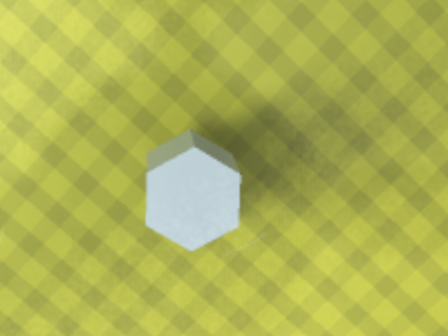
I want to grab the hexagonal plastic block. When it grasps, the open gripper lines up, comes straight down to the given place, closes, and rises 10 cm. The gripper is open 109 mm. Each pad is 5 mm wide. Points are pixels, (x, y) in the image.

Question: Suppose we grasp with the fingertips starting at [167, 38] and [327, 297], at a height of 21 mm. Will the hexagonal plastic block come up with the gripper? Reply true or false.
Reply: false
